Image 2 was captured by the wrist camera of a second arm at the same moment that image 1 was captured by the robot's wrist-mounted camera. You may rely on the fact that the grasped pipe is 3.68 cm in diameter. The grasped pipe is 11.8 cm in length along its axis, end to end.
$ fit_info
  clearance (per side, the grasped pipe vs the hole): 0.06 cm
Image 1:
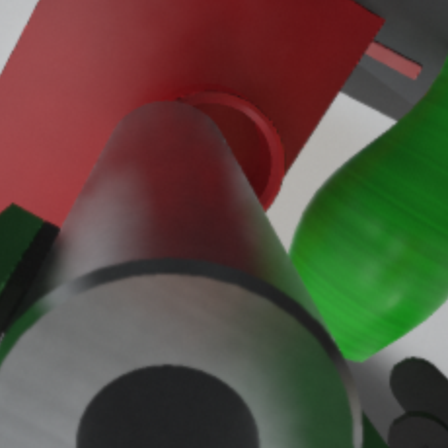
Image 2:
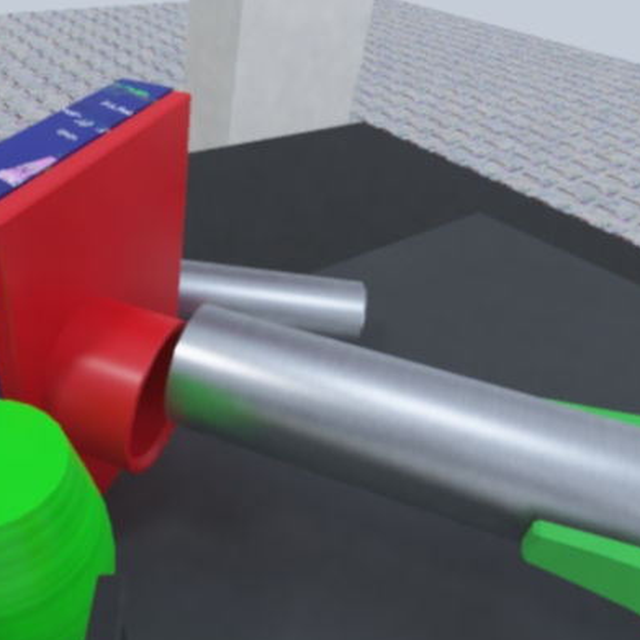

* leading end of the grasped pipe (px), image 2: (190, 363)
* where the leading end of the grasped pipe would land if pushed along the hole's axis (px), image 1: (166, 160)
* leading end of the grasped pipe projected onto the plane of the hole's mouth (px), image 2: (181, 361)
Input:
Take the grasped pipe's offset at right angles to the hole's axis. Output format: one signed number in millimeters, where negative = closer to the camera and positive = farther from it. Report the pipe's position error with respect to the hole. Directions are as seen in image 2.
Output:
6
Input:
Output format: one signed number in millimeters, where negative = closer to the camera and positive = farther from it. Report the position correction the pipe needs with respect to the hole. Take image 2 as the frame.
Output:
-6
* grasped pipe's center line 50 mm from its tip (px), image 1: (166, 216)
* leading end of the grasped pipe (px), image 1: (166, 162)
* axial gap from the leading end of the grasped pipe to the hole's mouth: 3 mm
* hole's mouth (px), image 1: (209, 166)
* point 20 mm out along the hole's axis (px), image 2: (228, 420)
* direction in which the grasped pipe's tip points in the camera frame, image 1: [0.01, -0.20, 0.98]
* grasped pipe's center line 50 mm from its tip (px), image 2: (360, 417)
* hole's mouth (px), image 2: (163, 398)
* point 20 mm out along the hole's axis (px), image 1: (215, 183)
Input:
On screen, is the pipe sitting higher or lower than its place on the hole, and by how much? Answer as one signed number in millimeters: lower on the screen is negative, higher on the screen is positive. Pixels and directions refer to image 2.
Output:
+12 mm
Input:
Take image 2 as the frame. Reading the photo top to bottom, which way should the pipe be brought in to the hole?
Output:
Toward the bottom
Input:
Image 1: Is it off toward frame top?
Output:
Yes
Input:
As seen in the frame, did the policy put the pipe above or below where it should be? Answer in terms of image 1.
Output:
Above
